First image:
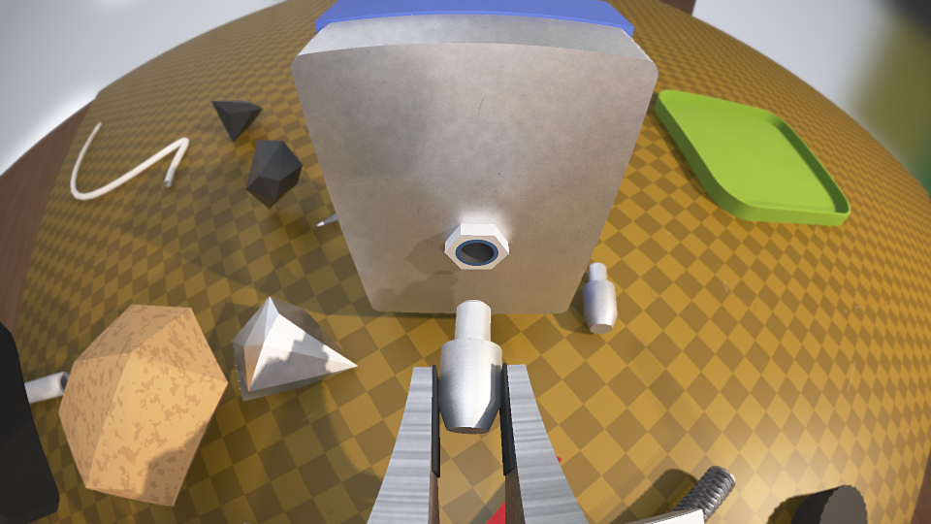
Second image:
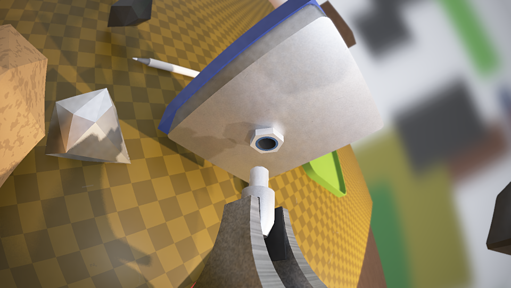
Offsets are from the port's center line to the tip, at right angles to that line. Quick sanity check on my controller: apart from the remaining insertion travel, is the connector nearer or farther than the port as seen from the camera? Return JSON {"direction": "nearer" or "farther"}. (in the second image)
{"direction": "farther"}
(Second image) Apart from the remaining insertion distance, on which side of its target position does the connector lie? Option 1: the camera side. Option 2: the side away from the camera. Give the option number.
2
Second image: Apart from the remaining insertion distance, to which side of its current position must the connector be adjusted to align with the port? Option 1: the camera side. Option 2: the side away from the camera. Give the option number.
1
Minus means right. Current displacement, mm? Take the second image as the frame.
4 mm
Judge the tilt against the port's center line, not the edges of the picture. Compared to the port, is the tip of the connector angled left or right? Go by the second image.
Right.
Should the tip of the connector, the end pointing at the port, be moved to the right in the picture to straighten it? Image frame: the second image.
No
